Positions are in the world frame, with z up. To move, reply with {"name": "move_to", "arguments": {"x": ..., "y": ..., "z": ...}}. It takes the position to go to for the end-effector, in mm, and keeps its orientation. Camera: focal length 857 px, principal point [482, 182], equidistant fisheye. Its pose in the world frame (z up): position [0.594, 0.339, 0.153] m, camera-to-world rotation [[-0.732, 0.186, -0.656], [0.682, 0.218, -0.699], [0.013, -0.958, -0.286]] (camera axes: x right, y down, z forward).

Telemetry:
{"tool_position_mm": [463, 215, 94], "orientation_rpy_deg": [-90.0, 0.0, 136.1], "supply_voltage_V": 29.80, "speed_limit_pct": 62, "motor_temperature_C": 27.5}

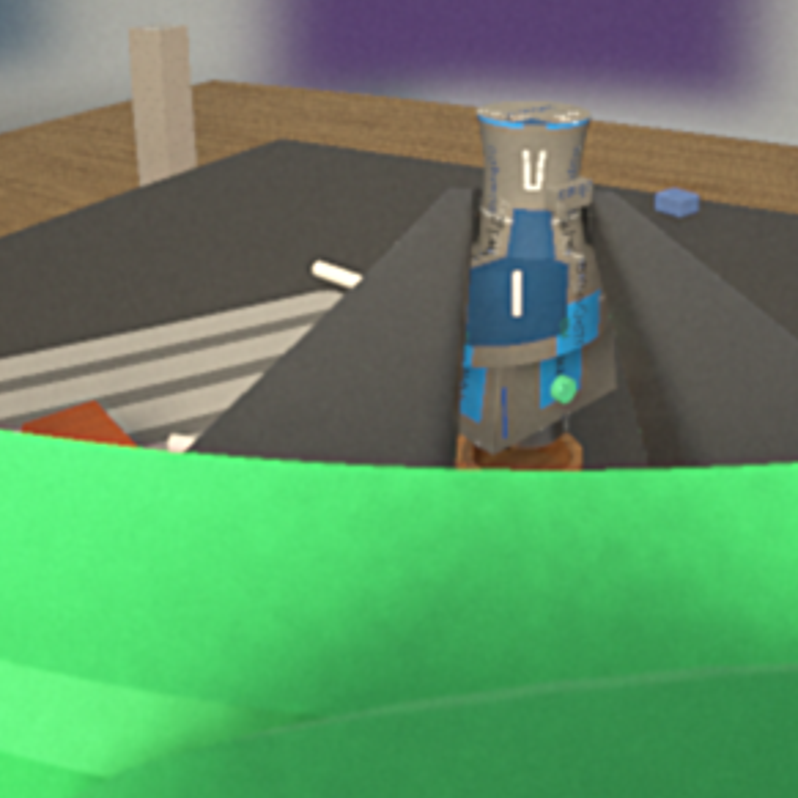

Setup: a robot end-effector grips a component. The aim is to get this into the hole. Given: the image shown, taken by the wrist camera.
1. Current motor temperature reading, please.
27.5 C
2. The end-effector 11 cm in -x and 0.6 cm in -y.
{"name": "move_to", "arguments": {"x": 353, "y": 209, "z": 94}}
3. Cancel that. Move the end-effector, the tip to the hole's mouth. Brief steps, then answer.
Now at [463, 215, 94]
Move by [0, 0, -8]
x: 463 + 0 = 463
y: 215 + 0 = 215
z: 94 - 8 = 86
=> {"name": "move_to", "arguments": {"x": 463, "y": 215, "z": 86}}
